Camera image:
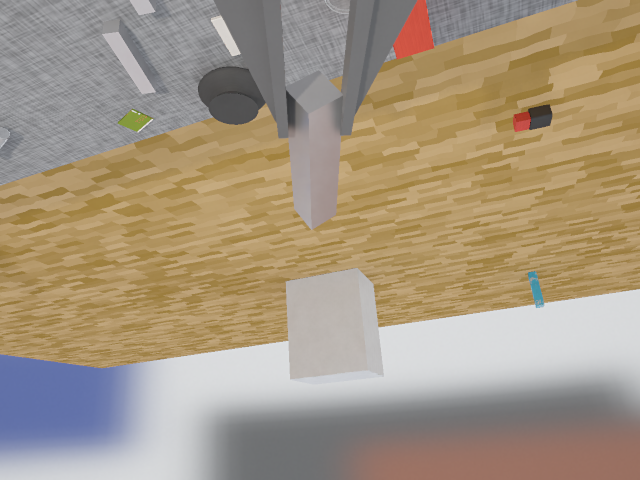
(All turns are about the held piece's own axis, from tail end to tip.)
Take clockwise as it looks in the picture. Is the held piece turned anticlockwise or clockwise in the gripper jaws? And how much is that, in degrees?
anticlockwise, 32 degrees
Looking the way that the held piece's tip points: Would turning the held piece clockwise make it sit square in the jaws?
yes
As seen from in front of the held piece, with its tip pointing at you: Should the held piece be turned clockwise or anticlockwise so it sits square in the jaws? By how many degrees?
anticlockwise, 32 degrees
